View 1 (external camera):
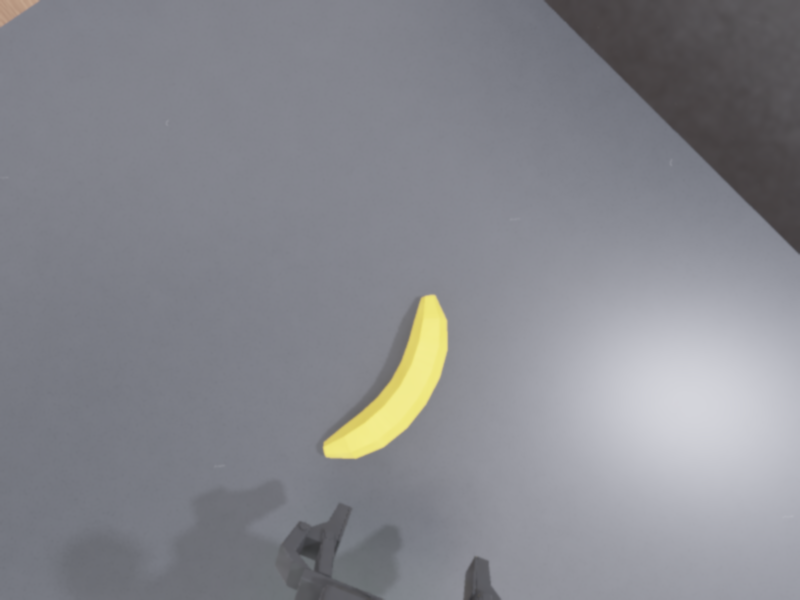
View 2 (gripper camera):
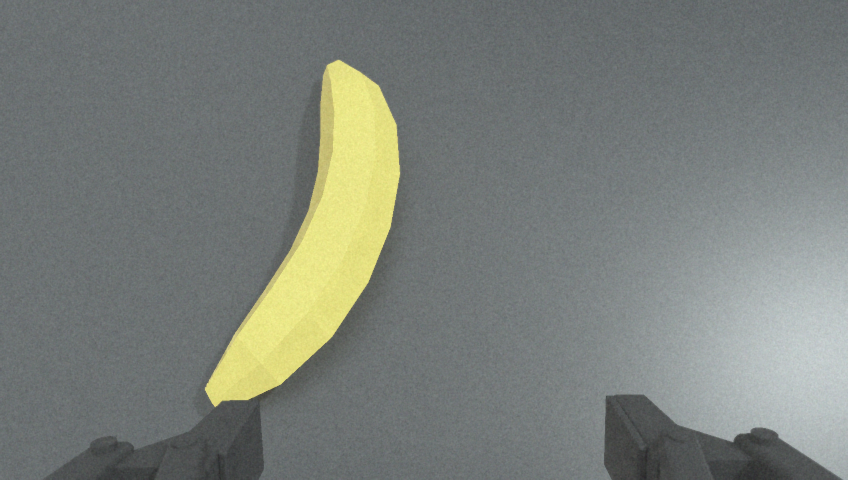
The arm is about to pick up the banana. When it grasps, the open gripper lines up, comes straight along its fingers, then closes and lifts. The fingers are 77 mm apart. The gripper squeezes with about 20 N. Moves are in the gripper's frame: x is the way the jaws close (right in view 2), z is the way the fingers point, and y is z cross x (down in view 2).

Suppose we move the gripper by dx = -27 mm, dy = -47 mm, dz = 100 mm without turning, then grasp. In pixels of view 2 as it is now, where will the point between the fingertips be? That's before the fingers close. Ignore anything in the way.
(356, 186)

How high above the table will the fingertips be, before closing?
10 mm

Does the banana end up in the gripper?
Yes.

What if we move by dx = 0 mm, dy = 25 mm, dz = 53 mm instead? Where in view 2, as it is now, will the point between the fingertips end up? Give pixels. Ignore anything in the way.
(434, 427)

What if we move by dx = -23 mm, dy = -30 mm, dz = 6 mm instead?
(330, 296)

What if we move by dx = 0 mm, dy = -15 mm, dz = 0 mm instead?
(431, 370)

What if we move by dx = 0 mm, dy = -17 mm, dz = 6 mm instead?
(431, 353)

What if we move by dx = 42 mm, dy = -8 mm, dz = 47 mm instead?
(574, 330)

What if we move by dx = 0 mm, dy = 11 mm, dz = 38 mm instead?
(433, 403)
